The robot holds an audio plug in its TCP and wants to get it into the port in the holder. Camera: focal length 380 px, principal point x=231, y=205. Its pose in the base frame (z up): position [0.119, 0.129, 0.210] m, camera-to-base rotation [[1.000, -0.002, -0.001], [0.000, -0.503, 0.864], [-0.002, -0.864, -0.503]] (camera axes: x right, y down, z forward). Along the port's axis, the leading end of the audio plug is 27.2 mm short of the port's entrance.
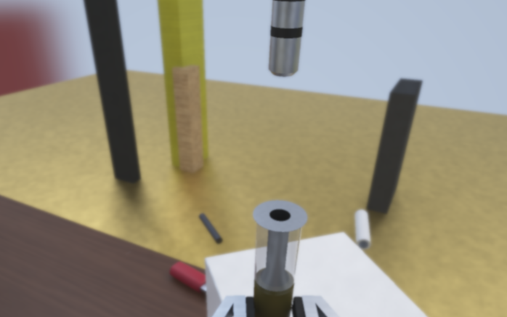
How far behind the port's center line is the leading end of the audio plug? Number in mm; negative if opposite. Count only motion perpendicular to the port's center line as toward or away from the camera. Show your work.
Leading end at x=282, y=74, port at x=280, y=215
Gap along the axis ≈ 27.2 mm
Pushed straight in, it lands at x=269, y=250
Its miss has a component of 35.6 px toward the viewer
Scale that way ≈ 3.66 px/mm
Offset = 35.6 / 3.66 = 9.7 mm
Answer: -9.7
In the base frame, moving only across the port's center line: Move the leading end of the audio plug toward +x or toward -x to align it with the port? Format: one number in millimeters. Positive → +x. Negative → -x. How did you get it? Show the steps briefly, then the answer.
Move to the right ≈ 1.2 mm, along [0.99, -0.14, -0.01]
Move away from the viewer ≈ 9.7 mm, along [0.14, 0.99, 0.07]
x: 1.2 × 0.99 + 9.7 × 0.14 = 2.5 mm
Answer: 2.5
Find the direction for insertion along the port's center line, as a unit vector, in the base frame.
[0.00, 0.07, -1.00]
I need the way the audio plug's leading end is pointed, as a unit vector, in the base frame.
[-0.01, 0.07, -1.00]
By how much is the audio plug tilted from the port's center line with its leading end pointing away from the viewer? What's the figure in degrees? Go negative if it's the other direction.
0
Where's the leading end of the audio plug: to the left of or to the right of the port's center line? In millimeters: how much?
1.2 mm left
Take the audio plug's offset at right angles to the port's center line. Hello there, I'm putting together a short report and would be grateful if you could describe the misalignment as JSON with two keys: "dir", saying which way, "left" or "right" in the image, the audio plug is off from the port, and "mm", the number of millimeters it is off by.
{"dir": "left", "mm": 1.2}
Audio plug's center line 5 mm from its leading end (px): x=286, y=27
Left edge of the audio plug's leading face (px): x=272, y=73
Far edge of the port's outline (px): x=280, y=209
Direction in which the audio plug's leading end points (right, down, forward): [-0.01, 0.83, 0.56]
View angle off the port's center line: 55°
